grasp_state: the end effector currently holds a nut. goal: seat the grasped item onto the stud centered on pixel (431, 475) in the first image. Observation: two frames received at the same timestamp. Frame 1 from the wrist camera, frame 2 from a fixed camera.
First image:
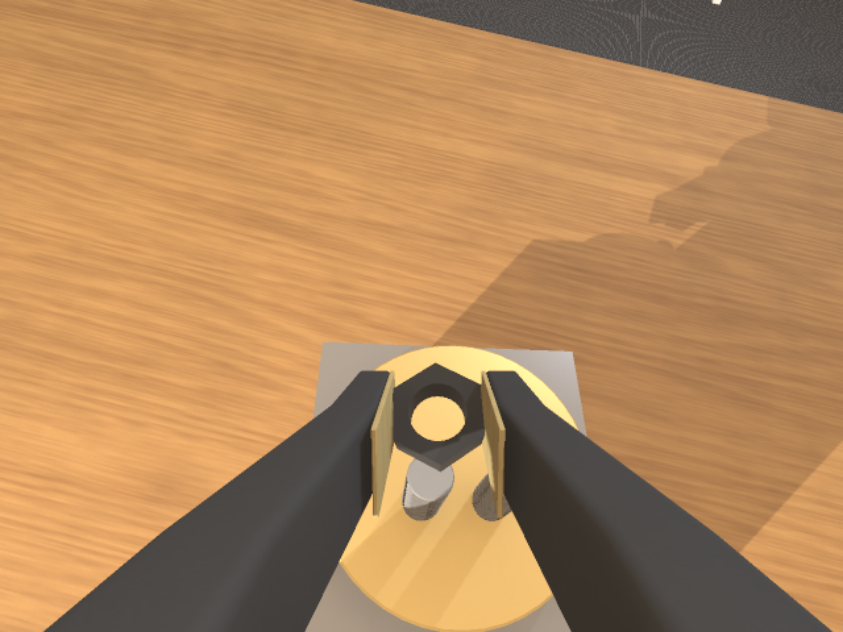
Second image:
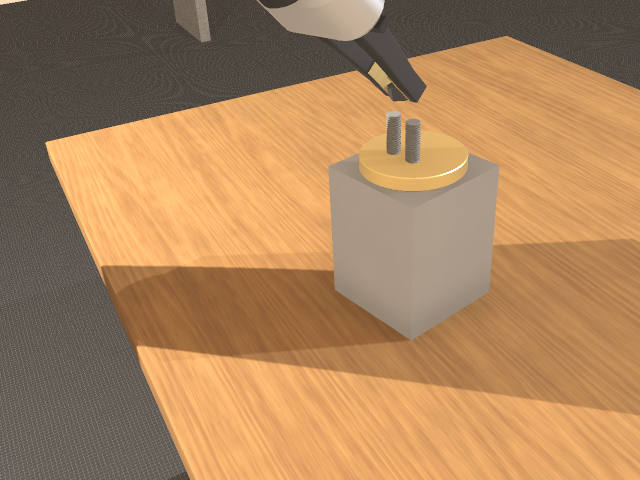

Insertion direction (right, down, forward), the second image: [0.06, 0.84, 0.55]
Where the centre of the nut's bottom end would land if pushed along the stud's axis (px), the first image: [433, 437]
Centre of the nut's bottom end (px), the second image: [402, 96]
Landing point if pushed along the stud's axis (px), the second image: [402, 110]
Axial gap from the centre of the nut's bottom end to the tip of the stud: 12 mm
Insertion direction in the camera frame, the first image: [-0.10, 0.51, 0.85]
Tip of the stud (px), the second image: [393, 113]
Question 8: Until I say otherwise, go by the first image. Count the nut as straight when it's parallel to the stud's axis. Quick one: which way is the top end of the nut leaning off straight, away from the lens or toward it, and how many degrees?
Toward the lens, 7°
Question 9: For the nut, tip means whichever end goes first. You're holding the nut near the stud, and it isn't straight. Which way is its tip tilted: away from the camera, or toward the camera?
away
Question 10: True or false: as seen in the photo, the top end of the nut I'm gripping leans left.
True
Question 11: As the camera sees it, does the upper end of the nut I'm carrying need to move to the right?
Yes
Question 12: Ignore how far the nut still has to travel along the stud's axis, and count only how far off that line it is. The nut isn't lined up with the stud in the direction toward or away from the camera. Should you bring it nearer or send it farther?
Nearer
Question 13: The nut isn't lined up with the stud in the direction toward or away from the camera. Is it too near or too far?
Too far
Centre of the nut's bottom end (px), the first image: [437, 422]
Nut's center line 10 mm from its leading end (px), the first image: [437, 411]
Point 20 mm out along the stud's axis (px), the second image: [393, 89]
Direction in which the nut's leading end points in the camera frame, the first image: [0.00, 0.43, 0.90]
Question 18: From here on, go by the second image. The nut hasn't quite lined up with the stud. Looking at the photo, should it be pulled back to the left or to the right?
It should be pulled back to the left.
